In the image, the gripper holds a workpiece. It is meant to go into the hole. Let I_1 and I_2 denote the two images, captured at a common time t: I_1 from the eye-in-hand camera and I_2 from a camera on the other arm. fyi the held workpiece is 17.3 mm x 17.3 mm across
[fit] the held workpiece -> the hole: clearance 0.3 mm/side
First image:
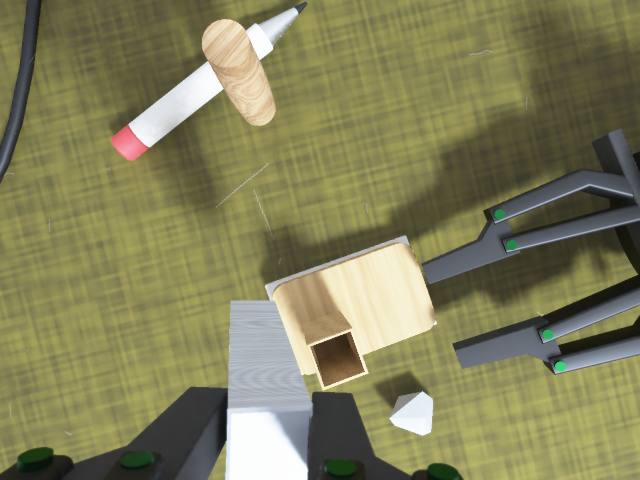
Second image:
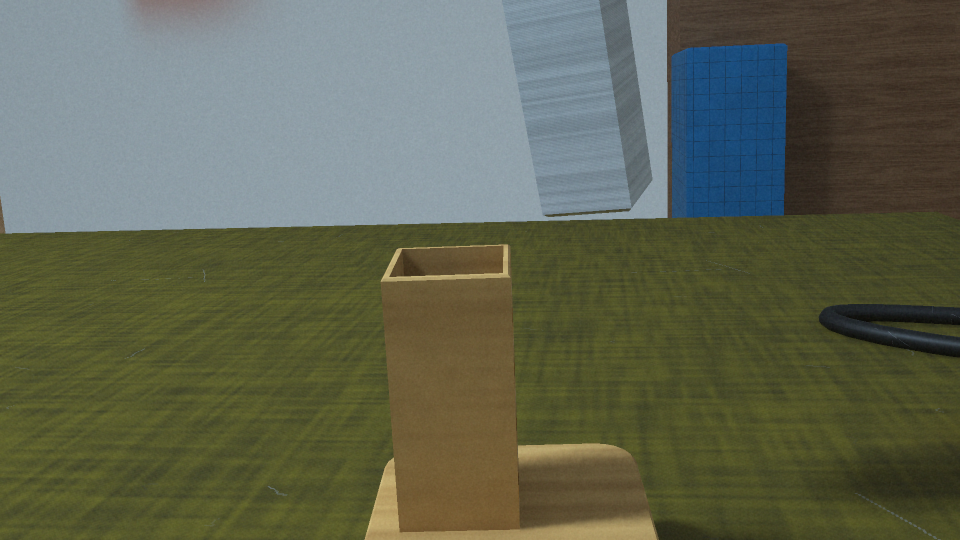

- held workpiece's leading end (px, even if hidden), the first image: (252, 321)
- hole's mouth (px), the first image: (337, 359)
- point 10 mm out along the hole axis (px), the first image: (340, 366)
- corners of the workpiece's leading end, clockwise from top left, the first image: (232, 301), (272, 301), (271, 339), (231, 340)
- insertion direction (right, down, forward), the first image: [-0.07, 0.00, 1.00]
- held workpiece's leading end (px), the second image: (599, 200)
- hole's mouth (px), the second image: (449, 260)
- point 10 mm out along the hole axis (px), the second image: (446, 201)
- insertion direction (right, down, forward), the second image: [0.04, 0.97, 0.26]
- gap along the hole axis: 3.8 mm
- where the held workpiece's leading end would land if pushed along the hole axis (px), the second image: (599, 219)
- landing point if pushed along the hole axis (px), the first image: (252, 319)
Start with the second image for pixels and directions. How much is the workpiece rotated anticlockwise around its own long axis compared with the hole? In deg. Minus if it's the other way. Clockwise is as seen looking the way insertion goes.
-22
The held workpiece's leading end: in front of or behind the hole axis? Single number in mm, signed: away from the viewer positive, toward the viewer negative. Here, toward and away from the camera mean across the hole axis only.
27.5
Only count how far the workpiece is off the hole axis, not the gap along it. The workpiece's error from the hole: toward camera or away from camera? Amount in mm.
Away from camera, 27.5 mm.
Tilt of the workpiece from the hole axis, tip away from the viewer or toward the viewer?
away
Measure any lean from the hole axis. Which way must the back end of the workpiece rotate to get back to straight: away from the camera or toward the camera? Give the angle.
Away from the camera, 5°
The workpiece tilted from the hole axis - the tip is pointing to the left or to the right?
right
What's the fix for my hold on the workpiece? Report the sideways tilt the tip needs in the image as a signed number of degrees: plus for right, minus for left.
-9°
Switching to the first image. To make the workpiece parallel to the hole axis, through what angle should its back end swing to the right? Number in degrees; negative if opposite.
-7
